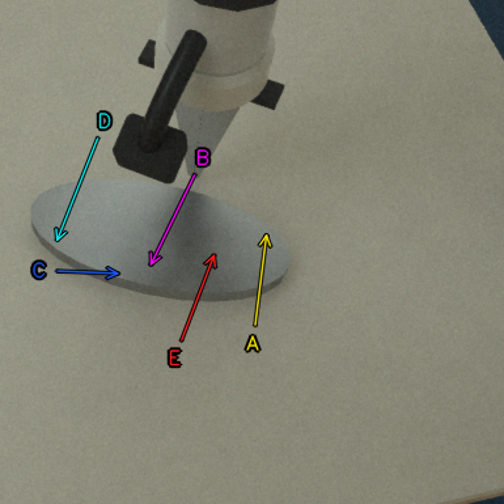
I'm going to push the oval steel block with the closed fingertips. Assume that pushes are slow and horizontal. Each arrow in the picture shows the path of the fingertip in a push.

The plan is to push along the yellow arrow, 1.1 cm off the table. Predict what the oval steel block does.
It slides, and turns counterclockwise by about 25° (seen from above).
